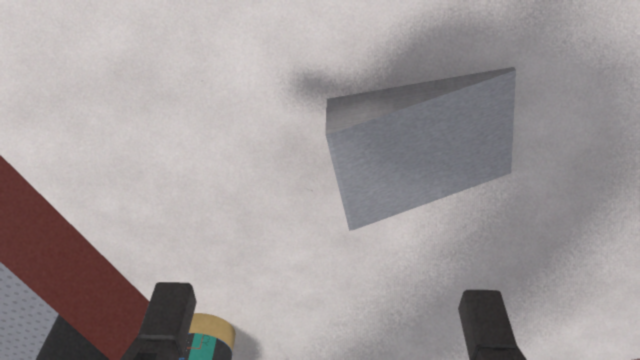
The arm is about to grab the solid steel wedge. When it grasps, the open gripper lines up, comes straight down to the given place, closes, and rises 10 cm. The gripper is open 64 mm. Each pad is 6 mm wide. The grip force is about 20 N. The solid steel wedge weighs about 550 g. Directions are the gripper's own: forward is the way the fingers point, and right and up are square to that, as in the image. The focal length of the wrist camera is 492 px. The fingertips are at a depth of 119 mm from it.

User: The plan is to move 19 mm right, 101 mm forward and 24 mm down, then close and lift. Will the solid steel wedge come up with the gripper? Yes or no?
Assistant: No

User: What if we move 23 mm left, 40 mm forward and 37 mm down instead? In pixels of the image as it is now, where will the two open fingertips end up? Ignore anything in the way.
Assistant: (173, 261) and (354, 265)

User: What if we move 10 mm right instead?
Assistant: (234, 293) and (500, 300)
